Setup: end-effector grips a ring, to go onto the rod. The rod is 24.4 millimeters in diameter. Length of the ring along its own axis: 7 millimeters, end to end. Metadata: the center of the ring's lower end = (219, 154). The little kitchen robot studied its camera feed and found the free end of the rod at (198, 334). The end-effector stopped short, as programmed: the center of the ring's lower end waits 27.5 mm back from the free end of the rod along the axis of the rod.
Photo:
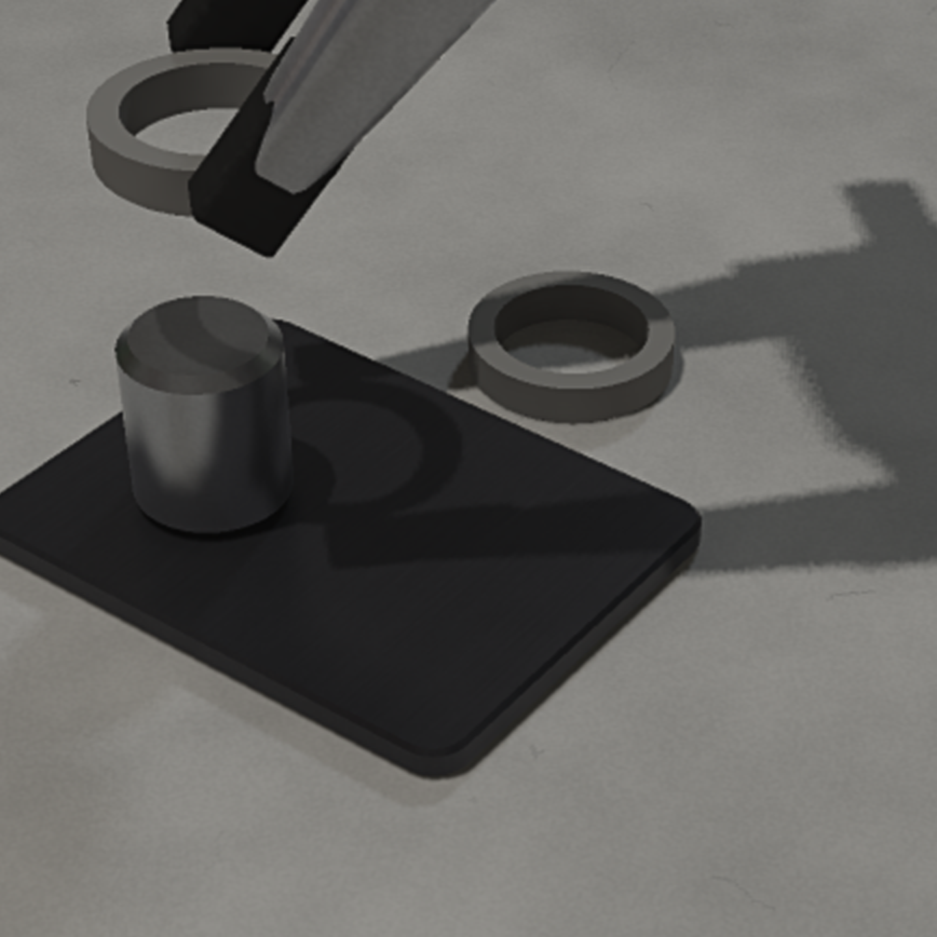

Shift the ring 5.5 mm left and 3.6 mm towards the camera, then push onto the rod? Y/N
Yes. It's already straight, so go ahead.
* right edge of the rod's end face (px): (268, 329)
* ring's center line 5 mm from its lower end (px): (216, 122)
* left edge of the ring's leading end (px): (92, 161)
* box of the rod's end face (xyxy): [127, 295, 268, 375]
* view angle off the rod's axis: 56 deg
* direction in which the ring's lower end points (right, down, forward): [-0.05, 0.76, 0.65]
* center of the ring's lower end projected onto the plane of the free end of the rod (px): (234, 318)
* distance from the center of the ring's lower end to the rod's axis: 6.6 mm
